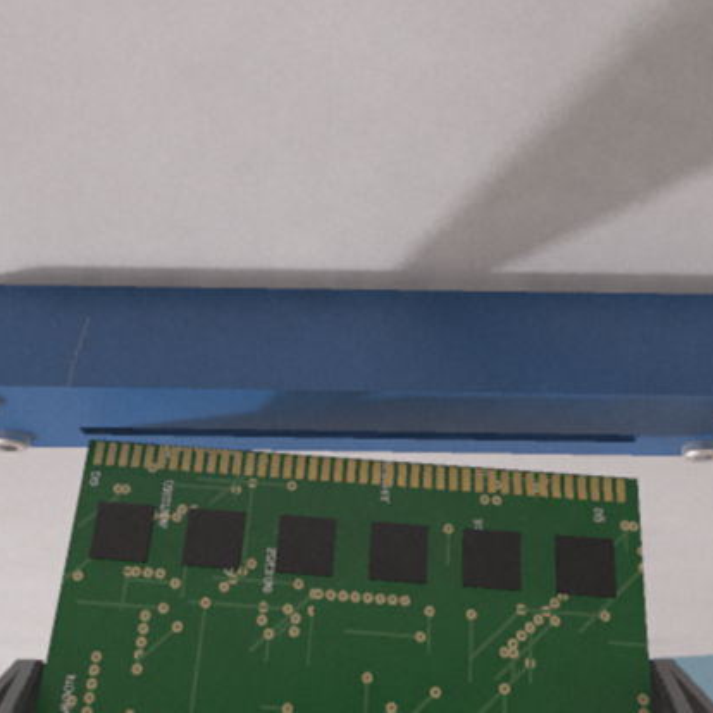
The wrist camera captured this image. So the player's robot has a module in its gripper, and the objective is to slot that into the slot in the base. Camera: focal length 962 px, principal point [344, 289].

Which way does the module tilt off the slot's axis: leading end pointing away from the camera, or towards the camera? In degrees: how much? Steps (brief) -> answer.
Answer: Leading end at [361, 459]
30 mm back along its center line: [347, 660]
If it were straight, that would be at [359, 660]
The difference has a component of 0.6 px away from the camera
At about 0.84 px/mm, that's 0.6 / 0.84 = 0.7 mm
Its back end leans asin(0.7 / 30) = 1° that way, so its leading end points towards the camera
Answer: 1° towards

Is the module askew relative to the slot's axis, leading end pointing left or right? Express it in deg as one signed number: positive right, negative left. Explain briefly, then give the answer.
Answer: Leading end at [361, 459]
30 mm back along its center line: [347, 660]
If it were straight, that would be at [359, 660]
The difference has a component of 12.2 px left
At about 6.92 px/mm, that's 12.2 / 6.92 = 1.8 mm
Its back end leans asin(1.8 / 30) = 3° that way, so its leading end points right
Answer: 3

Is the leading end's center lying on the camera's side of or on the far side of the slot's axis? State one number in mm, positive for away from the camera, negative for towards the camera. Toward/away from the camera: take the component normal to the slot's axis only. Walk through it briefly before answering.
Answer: Leading end at [361, 459], slot at [358, 434]
Gap along the axis ≈ 4.0 mm
Pushed straight in, it lands at [361, 435]
Its miss has a component of 0.9 px away from the camera
Scale that way ≈ 2.06 px/mm
Offset = 0.9 / 2.06 = 0.4 mm
Answer: 0.4

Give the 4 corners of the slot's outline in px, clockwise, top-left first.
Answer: [78, 426], [641, 434], [634, 442], [84, 434]

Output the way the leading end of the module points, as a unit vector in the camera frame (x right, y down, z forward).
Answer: [0.07, -0.90, 0.44]

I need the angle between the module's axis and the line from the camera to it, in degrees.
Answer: 74
